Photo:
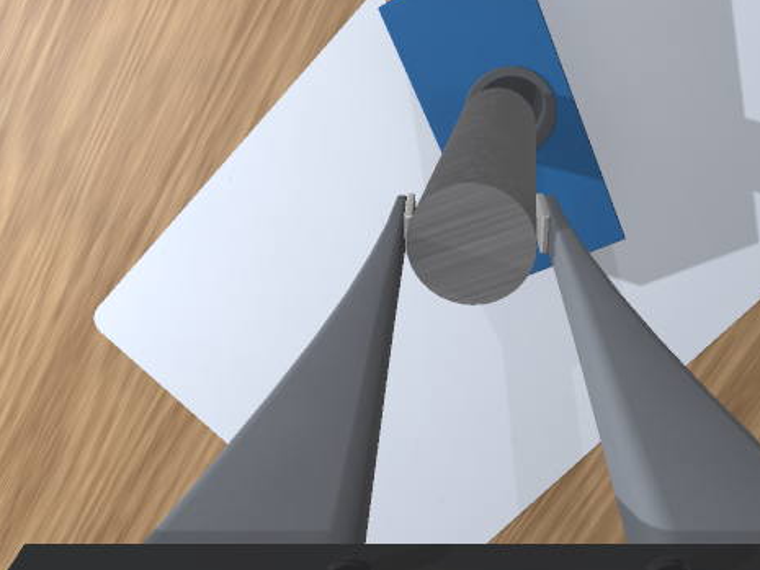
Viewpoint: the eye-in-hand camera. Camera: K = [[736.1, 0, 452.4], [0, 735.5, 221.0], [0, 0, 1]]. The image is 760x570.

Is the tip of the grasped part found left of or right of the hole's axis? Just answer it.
left

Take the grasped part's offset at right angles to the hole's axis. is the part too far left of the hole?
yes

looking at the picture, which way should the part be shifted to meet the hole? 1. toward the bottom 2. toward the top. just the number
2

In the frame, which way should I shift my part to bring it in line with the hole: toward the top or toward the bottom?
top

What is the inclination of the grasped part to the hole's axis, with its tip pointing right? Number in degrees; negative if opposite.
5

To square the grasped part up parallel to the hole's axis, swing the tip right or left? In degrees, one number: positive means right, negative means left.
-5

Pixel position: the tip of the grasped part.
x=497, y=125

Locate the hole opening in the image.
x=510, y=113

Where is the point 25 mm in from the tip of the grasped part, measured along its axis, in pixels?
x=494, y=140

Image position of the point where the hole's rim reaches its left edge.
x=473, y=113

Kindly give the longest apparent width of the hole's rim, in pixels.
75

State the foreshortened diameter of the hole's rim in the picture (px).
73

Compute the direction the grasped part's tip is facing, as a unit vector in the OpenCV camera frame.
[0.10, -0.33, 0.94]

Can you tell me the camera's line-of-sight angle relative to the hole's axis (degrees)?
12

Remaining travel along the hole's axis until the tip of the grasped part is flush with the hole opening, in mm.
Unclear when looking along the axis: about 0 to 18 mm. A look from the side would settle it.

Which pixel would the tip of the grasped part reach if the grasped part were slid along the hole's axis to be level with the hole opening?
x=495, y=118

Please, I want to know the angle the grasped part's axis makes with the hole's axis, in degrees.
5
